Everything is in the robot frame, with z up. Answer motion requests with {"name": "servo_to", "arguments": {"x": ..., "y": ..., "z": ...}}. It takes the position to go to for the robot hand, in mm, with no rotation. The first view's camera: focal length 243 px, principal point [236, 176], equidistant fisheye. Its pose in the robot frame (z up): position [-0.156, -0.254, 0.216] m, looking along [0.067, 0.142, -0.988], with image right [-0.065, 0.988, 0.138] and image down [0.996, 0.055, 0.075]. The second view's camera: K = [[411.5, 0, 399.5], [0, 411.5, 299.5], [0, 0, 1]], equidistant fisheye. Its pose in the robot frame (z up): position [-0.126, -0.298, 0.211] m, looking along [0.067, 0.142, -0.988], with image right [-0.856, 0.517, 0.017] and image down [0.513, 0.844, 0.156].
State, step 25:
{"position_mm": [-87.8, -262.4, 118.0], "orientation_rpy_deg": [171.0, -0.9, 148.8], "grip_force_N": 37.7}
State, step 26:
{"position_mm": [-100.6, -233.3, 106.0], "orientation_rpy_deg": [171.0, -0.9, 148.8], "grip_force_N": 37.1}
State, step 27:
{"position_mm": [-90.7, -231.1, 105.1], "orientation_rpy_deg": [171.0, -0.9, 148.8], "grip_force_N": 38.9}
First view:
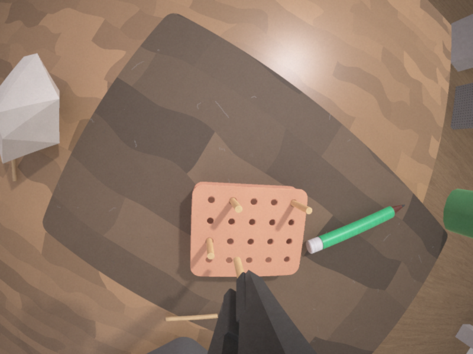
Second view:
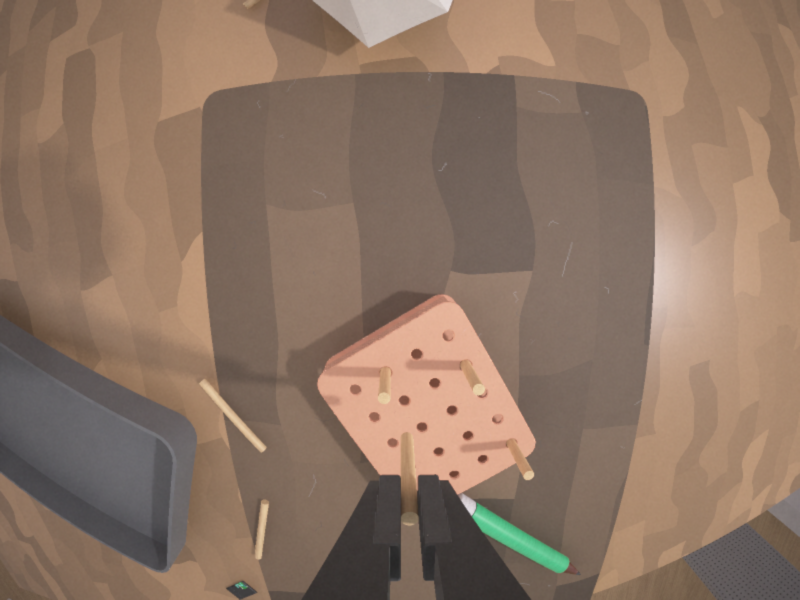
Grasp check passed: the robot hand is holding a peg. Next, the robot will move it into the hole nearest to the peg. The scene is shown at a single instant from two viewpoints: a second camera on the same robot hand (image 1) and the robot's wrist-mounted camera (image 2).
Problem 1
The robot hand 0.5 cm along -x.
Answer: {"name": "servo_to", "arguments": {"x": -95.7, "y": -231.1, "z": 105.1}}
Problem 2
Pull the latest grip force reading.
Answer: 38.9 N
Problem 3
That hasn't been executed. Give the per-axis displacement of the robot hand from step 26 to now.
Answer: [9.9, 2.2, -0.9]
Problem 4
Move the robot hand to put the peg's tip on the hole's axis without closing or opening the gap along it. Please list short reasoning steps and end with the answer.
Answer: Now at [-90.7, -231.1, 105.1]
Move by [0.0, -0.2, 0.0]
x: -90.7 + 0.0 = -90.7
y: -231.1 - 0.2 = -231.3
z: 105.1 + 0.0 = 105.1
So: {"name": "servo_to", "arguments": {"x": -90.7, "y": -231.3, "z": 105.1}}
